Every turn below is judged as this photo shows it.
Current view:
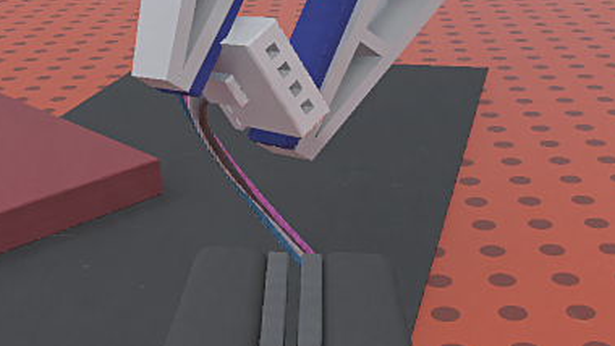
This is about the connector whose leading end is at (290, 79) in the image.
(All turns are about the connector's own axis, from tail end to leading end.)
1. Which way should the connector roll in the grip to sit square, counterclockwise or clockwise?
Counterclockwise
